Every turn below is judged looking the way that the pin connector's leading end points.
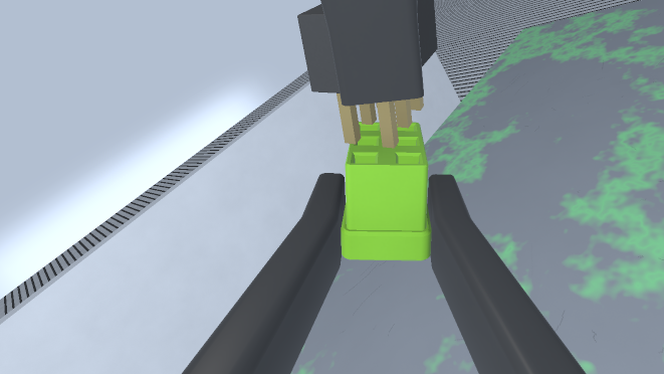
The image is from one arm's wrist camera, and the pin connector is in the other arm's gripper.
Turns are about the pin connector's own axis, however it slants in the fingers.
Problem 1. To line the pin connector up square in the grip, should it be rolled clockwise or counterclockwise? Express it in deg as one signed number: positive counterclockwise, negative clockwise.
22.3
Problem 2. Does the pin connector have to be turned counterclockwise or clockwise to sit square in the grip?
Counterclockwise
